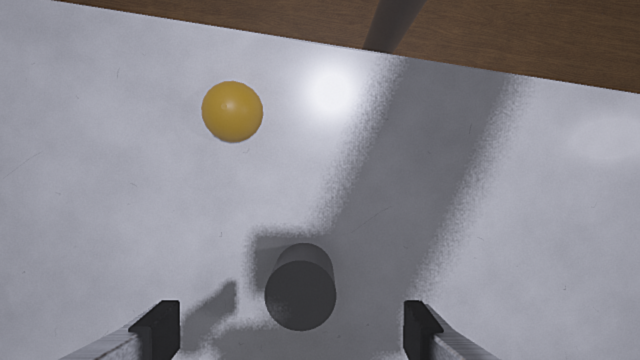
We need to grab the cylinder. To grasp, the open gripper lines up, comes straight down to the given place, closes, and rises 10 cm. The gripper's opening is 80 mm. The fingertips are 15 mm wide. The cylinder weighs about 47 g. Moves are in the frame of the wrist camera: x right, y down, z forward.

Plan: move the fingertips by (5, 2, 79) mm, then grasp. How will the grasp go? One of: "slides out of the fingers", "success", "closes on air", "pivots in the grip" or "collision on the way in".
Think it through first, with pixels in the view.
Open fingertips: (247, 267) and (377, 268)
Their height above the table: 24 mm
Way in: clear.
The fingers overlap it by 16 mm from their tips.
Width at the pads: 40 mm
Once gripped, the pads press on it about 10° from head-on.
Weight: about 47 g
Center of mass: (302, 282), 11 mm horizontally from the middle of where it's gripped
The pads can hold that.
Answer: success

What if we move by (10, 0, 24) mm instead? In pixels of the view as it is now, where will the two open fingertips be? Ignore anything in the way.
(228, 298) and (411, 298)

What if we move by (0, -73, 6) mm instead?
(187, 123) and (398, 123)
